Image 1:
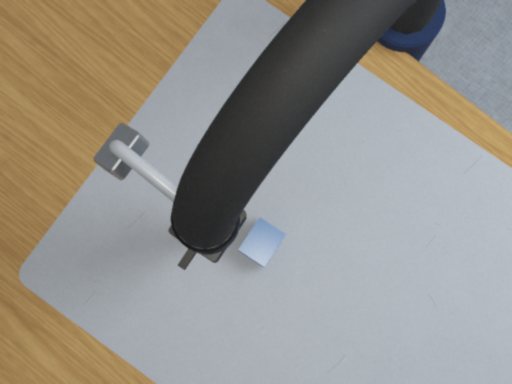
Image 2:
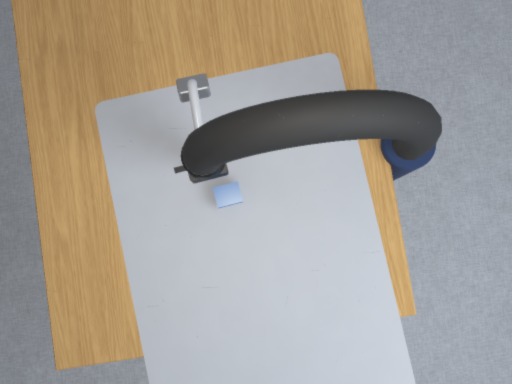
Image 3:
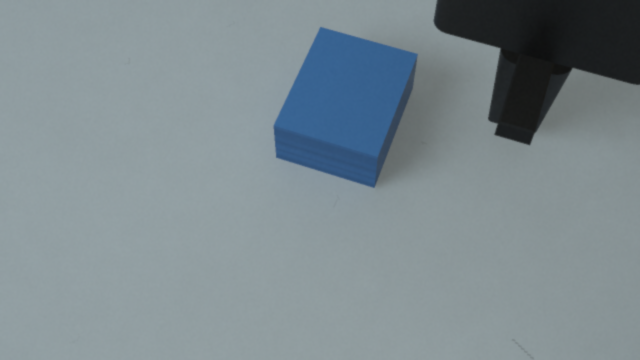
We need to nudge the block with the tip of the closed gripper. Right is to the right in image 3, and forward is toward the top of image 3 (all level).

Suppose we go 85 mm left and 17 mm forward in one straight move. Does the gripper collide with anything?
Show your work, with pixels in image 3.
Path of the gripper's tip: (514, 116) to (263, 77)
Height above the table: 4 mm to 4 mm
After 28 mm, a finger hits the block at (408, 75).
Answer: Yes
